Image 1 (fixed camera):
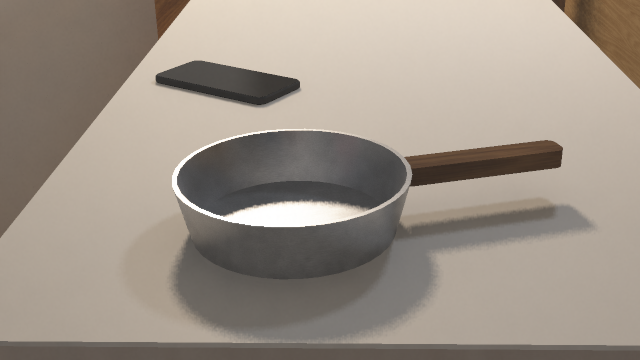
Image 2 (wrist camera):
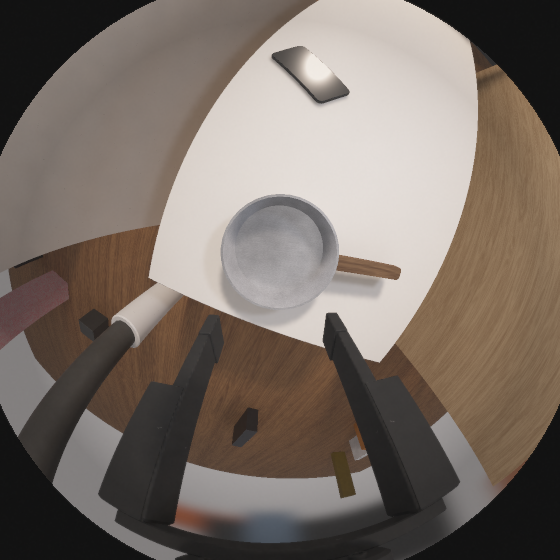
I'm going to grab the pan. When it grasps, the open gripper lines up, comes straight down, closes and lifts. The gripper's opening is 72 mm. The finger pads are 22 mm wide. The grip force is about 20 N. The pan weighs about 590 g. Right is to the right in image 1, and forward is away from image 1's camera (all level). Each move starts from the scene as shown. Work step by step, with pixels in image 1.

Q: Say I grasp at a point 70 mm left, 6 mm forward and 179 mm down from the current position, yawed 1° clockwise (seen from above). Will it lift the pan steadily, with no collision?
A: Open fingertips: (135, 239) and (237, 220)
Their height above the table: 8 mm
Way in: clear.
The fingers overlap it by 35 mm from their tips.
Width at the pads: 14 mm
Once gripped, the pads press on it about 10° from head-on.
Weight: about 590 g
Center of mass: (304, 207), 85 mm horizontally from the middle of where it's gripped
That's more twist than the pads can resist.
Answer: No.

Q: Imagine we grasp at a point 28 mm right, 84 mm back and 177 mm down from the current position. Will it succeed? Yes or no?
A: Open fingertips: (272, 309) and (383, 282)
Their height above the table: 9 mm
Way in: clear.
Between the pads: nothing. They close 15 mm to the side of it.
Answer: No
